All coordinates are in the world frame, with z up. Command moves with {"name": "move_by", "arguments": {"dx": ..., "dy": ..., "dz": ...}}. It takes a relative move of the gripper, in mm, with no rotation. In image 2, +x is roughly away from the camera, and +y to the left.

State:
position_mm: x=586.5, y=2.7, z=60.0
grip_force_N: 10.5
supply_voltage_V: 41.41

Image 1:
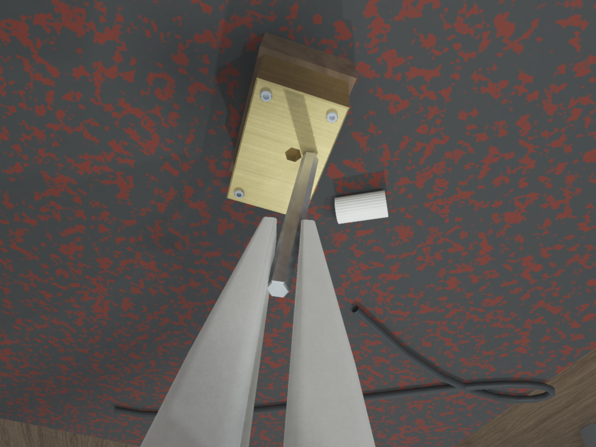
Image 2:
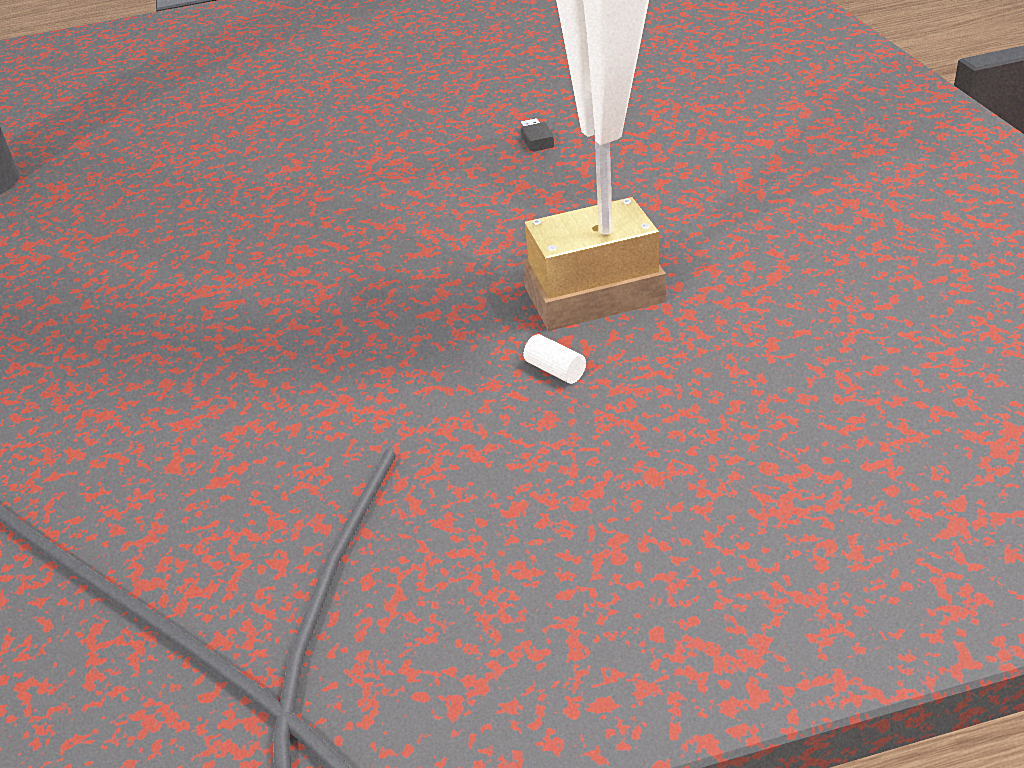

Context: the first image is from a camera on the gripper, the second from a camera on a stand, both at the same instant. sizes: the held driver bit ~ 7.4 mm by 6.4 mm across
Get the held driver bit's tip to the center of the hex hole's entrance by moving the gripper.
{"name": "move_by", "arguments": {"dx": 6.2, "dy": 4.2, "dz": -1.4}}
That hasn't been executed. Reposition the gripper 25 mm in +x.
{"name": "move_by", "arguments": {"dx": 25.0, "dy": 0.0, "dz": 0.0}}
